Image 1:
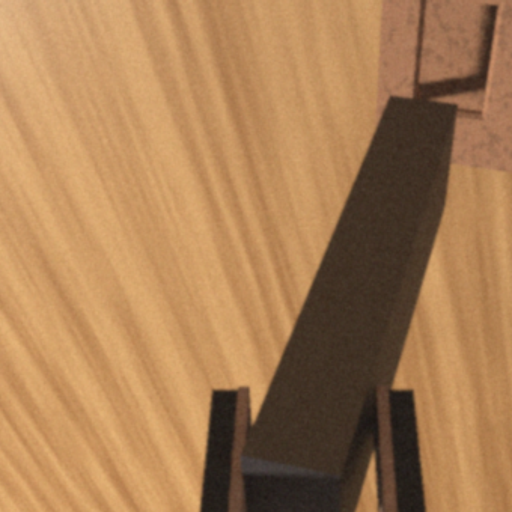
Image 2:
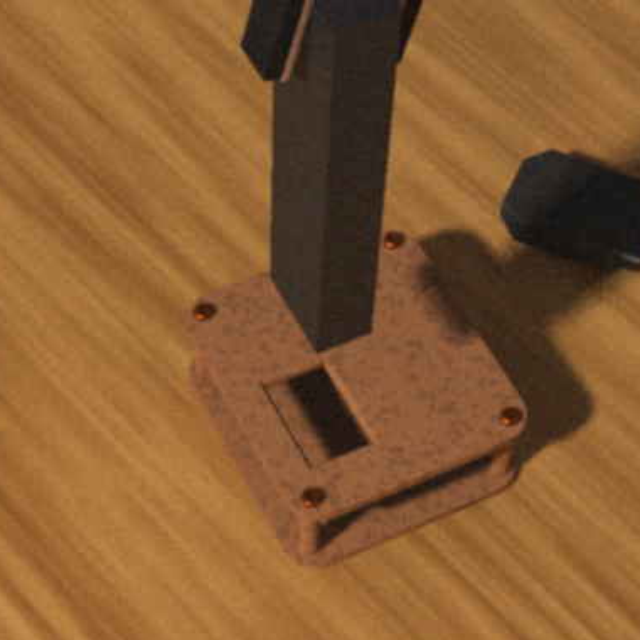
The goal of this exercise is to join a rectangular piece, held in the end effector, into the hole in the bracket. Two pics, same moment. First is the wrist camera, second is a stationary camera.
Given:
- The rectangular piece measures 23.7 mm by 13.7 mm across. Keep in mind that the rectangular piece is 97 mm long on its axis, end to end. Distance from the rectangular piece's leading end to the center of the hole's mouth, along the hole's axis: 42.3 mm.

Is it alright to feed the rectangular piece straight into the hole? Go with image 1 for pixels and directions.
Yes. It's lined up and straight, so slide it straight in.
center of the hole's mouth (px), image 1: (454, 60)
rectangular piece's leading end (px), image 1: (418, 152)
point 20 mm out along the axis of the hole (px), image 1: (440, 102)
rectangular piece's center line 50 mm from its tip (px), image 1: (365, 306)
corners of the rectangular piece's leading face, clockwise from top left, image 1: (389, 95), (458, 103), (445, 206), (383, 196)
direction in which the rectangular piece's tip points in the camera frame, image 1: [0.26, -0.73, 0.63]
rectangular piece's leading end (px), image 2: (320, 305)
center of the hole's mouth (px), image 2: (318, 411)
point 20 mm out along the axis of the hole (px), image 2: (321, 363)
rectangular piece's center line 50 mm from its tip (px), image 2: (328, 154)
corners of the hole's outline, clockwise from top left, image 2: (263, 382), (323, 359), (373, 440), (312, 465)
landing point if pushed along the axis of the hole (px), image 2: (314, 411)
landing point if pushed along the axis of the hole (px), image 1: (451, 58)
